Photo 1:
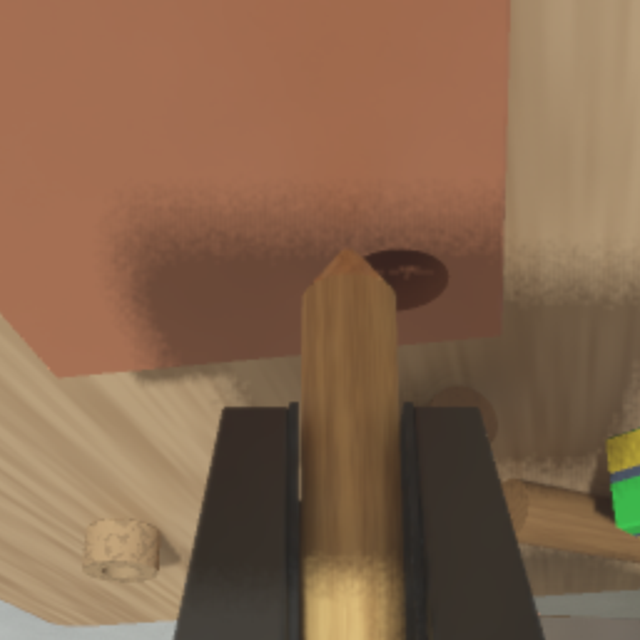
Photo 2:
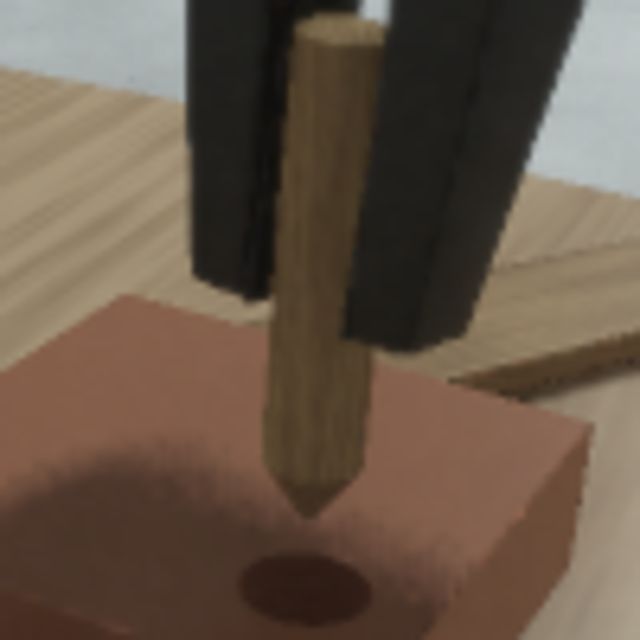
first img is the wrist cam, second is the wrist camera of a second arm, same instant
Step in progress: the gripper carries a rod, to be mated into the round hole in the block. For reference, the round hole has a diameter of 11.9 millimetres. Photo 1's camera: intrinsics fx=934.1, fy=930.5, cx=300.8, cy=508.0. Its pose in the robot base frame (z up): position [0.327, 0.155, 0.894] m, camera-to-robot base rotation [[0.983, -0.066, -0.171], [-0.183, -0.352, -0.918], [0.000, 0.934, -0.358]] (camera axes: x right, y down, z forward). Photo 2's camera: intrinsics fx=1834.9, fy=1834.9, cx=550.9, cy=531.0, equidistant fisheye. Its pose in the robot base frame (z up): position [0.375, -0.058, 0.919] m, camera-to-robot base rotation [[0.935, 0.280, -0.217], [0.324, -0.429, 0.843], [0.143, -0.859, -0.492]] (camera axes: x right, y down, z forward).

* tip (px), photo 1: [348, 254]
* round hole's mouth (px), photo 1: [394, 281]
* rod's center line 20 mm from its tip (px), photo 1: [349, 430]
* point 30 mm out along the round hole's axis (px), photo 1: [405, 536]
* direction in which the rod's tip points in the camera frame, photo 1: [0.01, -0.93, 0.36]
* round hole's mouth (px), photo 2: [305, 588]
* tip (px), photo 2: [308, 513]
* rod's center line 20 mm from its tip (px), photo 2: [325, 312]
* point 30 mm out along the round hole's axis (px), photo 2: [335, 269]
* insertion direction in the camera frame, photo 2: [-0.14, 0.86, 0.49]
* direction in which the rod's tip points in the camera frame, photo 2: [-0.13, 0.86, 0.49]
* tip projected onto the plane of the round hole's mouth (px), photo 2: [306, 532]
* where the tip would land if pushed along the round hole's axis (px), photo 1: [348, 238]

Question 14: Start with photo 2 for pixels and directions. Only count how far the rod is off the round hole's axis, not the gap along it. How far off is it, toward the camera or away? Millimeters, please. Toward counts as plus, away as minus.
-9.5 mm

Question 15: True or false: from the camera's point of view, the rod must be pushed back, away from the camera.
False

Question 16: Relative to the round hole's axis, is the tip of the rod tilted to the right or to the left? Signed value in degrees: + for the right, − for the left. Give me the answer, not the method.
0

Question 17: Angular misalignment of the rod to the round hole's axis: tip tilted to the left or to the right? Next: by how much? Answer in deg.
0°

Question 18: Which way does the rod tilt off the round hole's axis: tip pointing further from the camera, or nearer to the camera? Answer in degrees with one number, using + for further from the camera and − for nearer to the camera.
0
